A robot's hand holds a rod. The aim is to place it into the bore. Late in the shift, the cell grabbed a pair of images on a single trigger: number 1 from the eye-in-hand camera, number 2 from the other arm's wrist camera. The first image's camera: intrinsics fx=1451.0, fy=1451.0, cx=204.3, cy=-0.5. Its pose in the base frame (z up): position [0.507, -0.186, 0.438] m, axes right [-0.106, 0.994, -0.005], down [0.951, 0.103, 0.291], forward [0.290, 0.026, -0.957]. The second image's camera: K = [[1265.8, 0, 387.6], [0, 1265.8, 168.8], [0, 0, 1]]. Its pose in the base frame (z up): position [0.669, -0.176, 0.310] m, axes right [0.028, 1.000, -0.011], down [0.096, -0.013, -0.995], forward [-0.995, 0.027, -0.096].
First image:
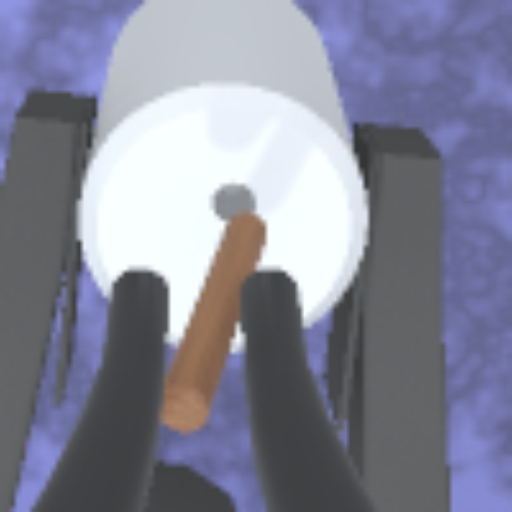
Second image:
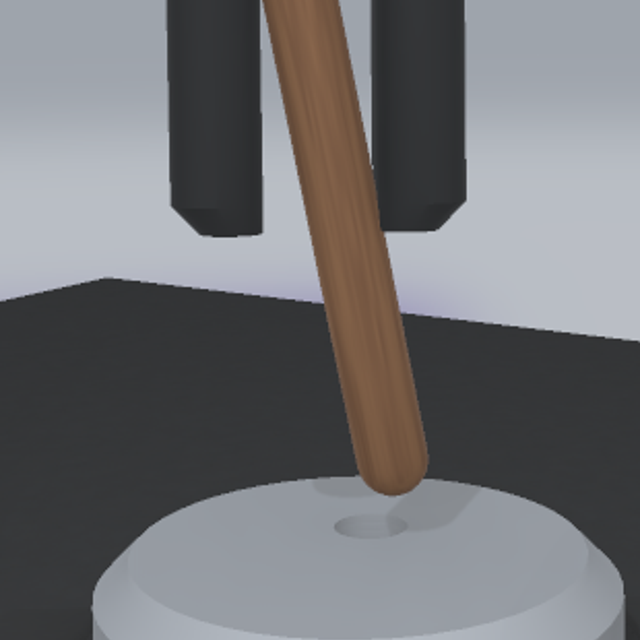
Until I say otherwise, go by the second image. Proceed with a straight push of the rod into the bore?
Not yet. Swing the rod's rear end 10.3° right and 3.8° away from the camera, pivoting on its tip. Shift the rod 2 mm left and 1 mm away from the camera. Then slide it straight in.
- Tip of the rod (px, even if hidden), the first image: (249, 223)
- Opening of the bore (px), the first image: (233, 203)
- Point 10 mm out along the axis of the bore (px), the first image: (235, 236)
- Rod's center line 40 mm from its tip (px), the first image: (182, 407)
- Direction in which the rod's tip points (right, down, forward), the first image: [0.19, -0.29, 0.94]
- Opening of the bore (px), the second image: (370, 526)
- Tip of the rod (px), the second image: (399, 492)
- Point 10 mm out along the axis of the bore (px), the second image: (369, 387)
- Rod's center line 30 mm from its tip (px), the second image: (315, 72)
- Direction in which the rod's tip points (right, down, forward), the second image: [0.19, 0.97, 0.12]
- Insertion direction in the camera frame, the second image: [0.01, 1.00, 0.05]
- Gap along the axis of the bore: 3 mm
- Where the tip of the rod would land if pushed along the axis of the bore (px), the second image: (399, 531)
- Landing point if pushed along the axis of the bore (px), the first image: (248, 214)
